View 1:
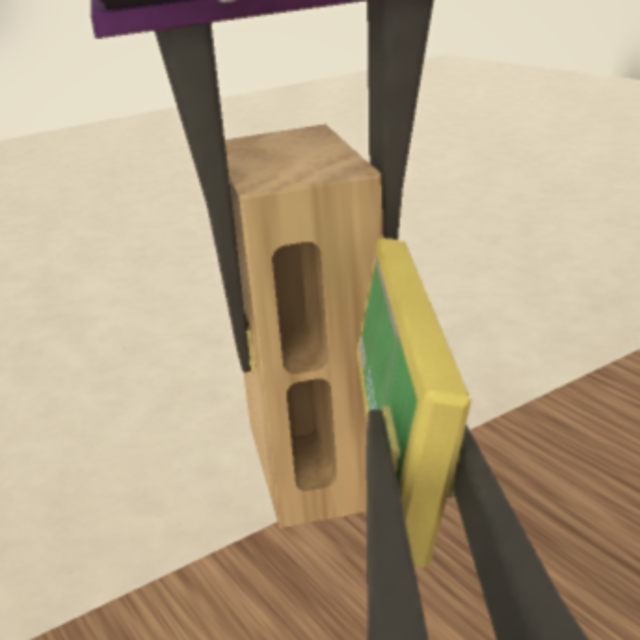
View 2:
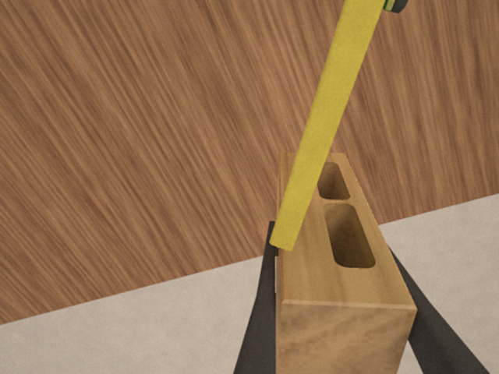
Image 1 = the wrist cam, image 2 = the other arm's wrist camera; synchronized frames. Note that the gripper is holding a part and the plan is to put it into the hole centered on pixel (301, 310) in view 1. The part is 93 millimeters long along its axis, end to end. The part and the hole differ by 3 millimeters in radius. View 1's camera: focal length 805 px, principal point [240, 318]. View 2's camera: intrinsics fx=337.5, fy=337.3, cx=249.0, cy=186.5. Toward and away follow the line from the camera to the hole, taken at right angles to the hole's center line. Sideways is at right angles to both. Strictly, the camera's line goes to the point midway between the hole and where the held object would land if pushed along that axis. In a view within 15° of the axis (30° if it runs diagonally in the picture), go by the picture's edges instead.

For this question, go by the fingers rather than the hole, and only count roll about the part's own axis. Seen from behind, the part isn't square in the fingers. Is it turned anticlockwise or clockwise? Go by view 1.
clockwise
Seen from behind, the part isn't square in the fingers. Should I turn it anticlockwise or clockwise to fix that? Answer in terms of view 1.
anticlockwise
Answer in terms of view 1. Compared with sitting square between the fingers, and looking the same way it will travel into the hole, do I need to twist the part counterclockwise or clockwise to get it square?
counterclockwise
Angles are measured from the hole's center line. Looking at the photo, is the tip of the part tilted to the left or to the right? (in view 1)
To the right.
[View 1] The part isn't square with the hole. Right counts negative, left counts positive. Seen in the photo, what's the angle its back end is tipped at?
9°
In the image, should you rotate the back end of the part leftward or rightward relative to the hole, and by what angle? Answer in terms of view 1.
Rightward, 9°
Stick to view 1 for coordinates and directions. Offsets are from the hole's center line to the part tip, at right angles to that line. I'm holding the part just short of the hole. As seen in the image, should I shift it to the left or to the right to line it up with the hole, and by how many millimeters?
To the left, 20.5 mm
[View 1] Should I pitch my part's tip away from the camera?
No.
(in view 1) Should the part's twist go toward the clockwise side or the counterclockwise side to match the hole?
counterclockwise
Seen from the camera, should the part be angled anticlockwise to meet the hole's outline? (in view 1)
Yes
